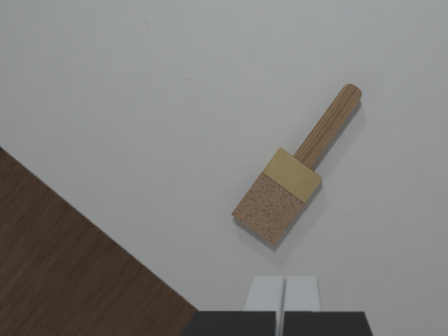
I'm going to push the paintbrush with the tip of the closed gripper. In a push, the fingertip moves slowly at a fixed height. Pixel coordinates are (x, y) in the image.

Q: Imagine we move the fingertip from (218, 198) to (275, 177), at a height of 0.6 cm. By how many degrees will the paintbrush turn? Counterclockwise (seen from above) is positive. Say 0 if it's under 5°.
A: 17
